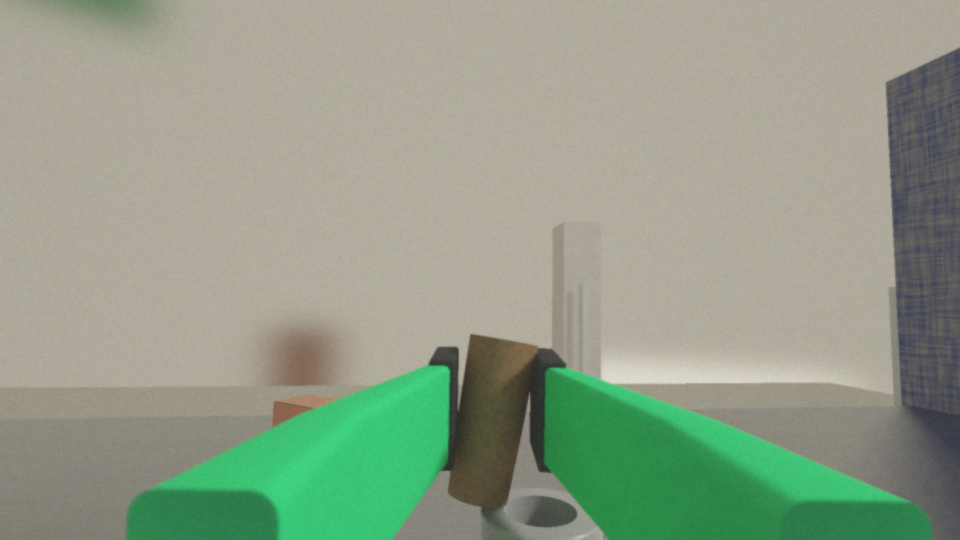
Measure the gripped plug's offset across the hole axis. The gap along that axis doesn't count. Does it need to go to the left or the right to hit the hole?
right
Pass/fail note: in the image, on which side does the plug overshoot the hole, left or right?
Left
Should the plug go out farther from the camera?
No
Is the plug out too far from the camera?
Yes
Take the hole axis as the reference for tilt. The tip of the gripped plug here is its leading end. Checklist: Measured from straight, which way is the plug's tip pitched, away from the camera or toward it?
The tip is pitched 5° toward the camera.
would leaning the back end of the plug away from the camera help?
no
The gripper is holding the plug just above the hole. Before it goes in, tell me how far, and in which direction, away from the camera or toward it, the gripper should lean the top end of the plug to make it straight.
5 degrees, toward the camera
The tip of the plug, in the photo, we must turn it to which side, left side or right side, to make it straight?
right
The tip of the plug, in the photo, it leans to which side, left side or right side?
left
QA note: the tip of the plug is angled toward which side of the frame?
Left
